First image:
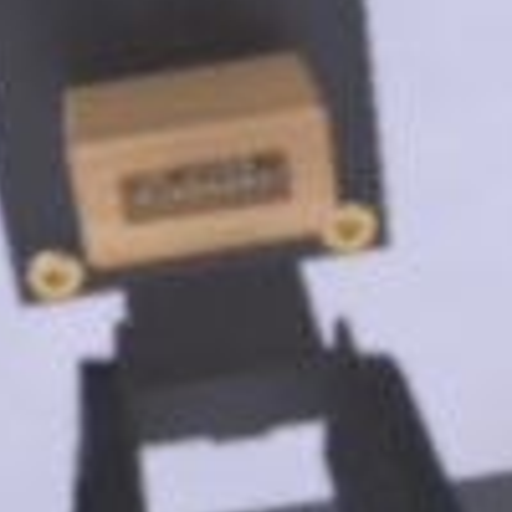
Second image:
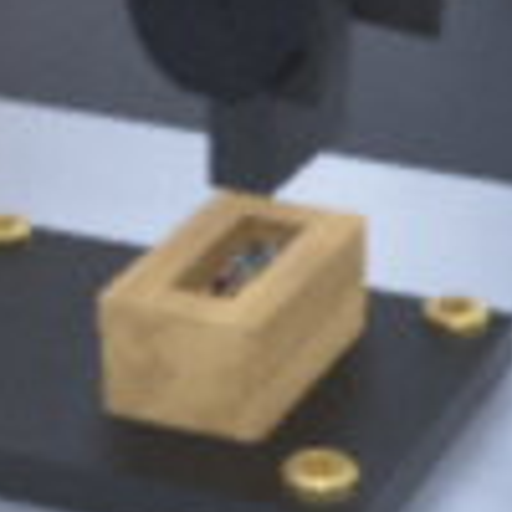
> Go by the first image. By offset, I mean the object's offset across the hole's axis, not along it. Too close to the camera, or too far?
Too far.
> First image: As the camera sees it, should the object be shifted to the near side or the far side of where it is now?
the near side
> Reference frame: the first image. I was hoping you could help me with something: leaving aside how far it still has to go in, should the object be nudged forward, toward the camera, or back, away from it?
forward
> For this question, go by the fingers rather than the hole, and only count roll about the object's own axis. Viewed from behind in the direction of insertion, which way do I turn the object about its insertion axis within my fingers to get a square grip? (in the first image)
Clockwise
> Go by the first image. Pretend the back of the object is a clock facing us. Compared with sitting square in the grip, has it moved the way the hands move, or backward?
It has moved backward, 9°.
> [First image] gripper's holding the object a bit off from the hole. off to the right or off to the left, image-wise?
to the left
